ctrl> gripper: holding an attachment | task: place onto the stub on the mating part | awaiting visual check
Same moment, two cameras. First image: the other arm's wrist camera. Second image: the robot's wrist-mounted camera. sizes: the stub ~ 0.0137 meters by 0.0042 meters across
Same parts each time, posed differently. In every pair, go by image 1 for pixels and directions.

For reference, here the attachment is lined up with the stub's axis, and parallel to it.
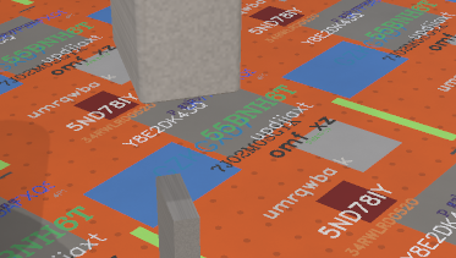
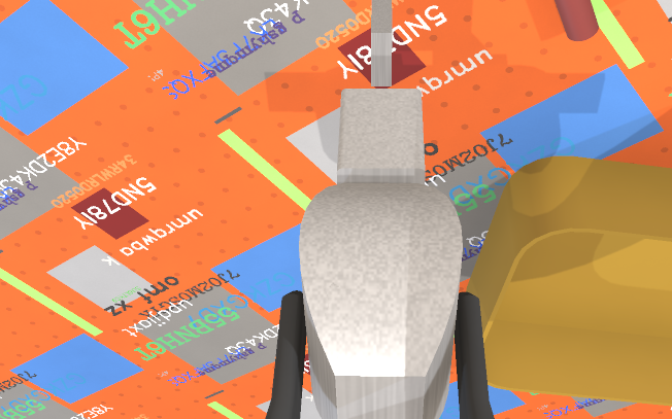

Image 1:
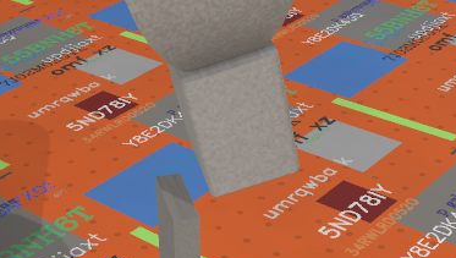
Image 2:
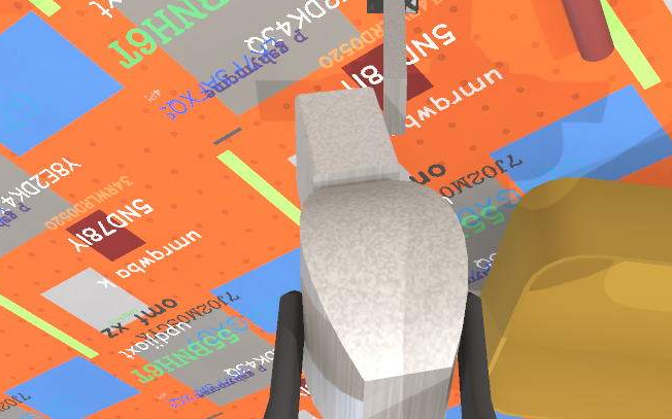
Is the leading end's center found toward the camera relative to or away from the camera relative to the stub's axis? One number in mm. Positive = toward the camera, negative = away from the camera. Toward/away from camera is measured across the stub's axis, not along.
-5.5

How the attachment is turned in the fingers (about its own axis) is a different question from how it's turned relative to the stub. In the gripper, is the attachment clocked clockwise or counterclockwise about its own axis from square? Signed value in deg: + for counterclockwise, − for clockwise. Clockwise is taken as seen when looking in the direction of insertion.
-3

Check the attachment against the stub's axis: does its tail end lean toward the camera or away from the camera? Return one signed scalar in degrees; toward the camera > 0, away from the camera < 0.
3
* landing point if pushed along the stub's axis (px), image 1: (238, 177)

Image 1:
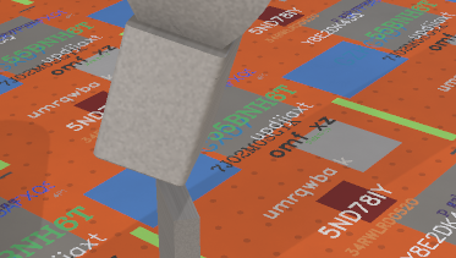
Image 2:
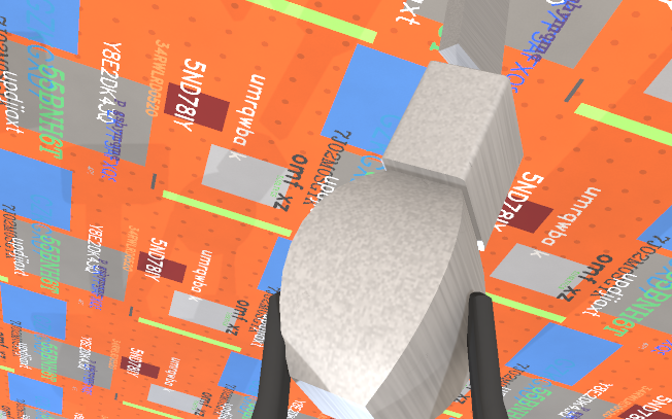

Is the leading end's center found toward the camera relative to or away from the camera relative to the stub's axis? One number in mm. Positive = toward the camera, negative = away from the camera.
0.4

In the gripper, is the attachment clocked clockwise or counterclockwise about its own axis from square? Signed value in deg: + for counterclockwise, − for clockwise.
14

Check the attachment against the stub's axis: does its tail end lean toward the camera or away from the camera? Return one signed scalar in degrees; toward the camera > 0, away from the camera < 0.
-3
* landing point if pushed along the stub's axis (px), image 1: (158, 198)

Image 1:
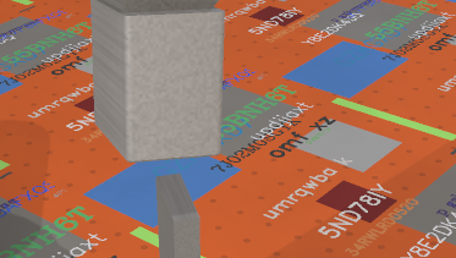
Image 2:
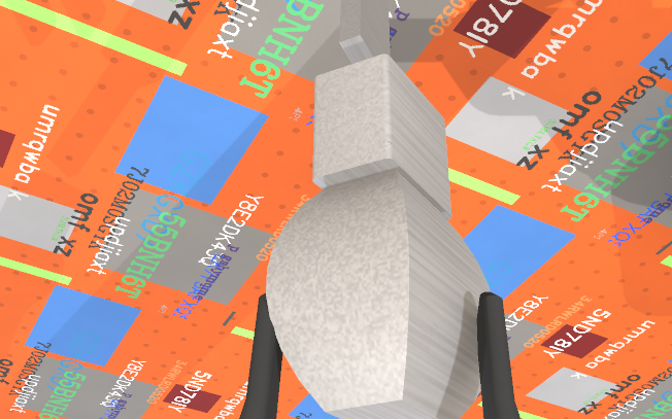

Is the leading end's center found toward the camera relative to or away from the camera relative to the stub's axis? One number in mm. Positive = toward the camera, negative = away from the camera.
1.1

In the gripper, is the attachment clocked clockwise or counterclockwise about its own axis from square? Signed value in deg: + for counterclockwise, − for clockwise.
28

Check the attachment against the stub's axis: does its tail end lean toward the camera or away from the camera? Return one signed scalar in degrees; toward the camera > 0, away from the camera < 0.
-14
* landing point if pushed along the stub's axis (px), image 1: (156, 200)

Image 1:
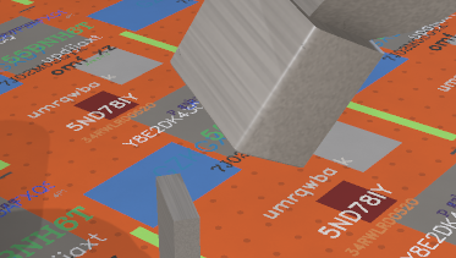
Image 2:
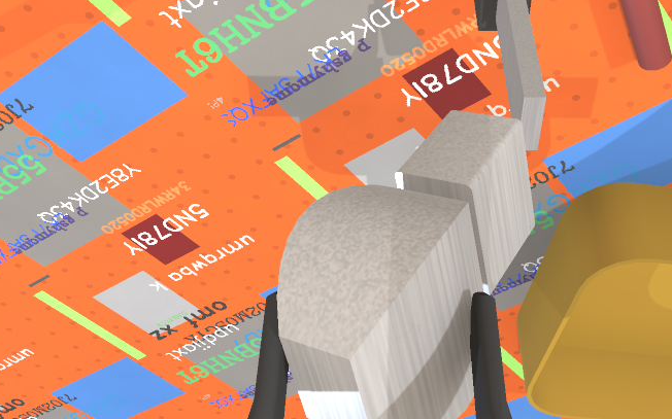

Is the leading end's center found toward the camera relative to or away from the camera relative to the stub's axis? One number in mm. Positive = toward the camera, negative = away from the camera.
0.1

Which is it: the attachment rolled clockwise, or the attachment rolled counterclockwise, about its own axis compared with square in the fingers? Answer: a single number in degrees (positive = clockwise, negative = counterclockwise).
-13

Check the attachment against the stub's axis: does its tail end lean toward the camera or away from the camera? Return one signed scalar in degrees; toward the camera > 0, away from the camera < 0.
-4
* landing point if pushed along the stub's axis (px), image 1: (233, 195)

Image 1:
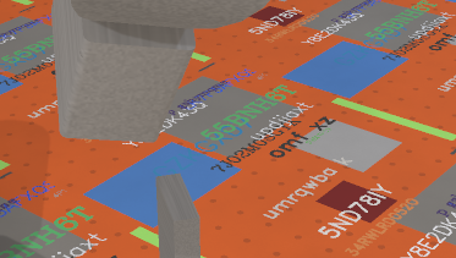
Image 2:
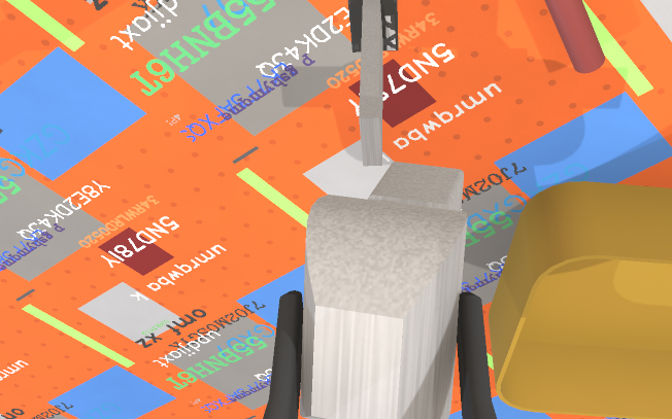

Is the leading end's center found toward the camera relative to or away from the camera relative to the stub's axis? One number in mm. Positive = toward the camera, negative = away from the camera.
0.9

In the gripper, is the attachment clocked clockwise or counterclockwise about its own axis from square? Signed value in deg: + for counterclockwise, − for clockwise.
-3

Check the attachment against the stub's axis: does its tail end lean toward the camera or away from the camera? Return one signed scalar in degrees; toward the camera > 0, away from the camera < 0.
26
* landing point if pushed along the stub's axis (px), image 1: (113, 202)
